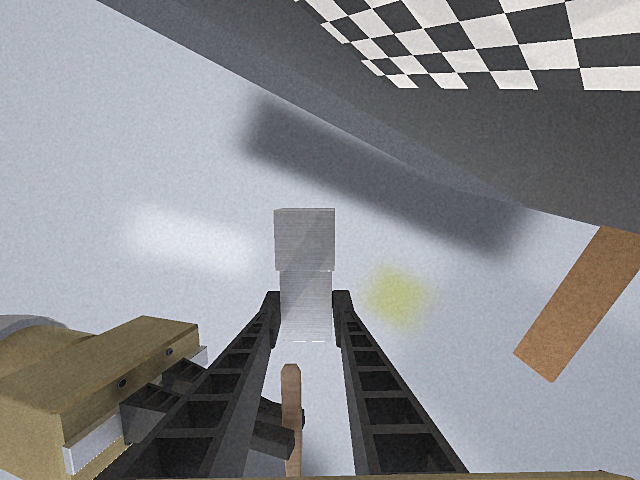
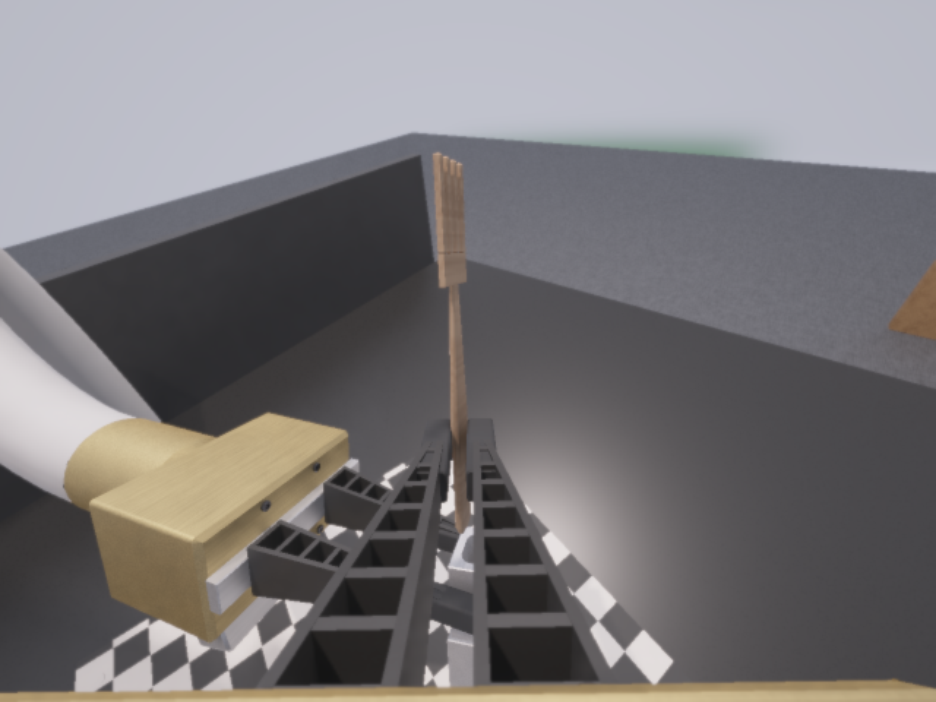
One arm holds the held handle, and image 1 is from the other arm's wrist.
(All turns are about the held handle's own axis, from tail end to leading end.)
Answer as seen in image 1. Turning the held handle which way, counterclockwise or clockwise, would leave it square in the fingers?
clockwise
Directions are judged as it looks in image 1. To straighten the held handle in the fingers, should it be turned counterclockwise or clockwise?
clockwise
